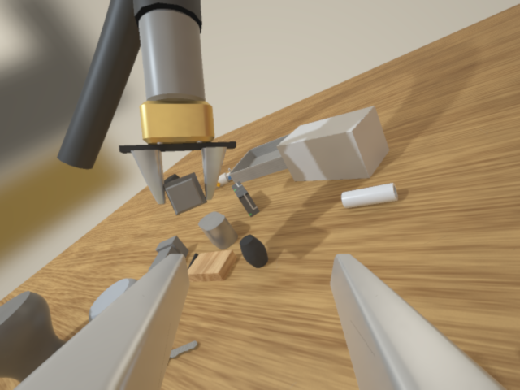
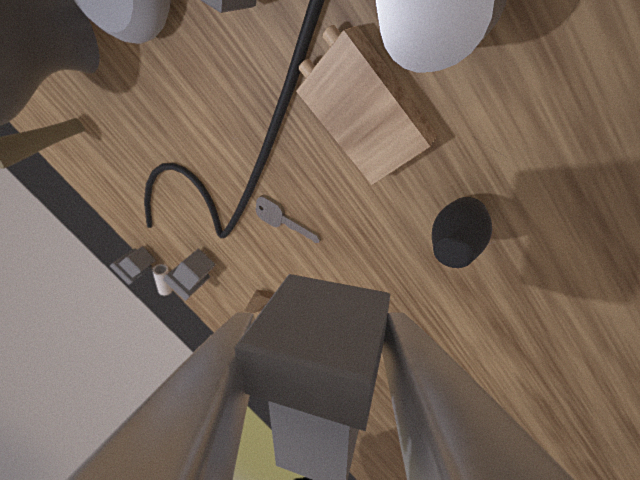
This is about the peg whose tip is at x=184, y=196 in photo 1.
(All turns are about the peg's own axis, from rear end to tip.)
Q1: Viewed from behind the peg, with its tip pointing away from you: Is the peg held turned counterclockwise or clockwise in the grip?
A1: Clockwise
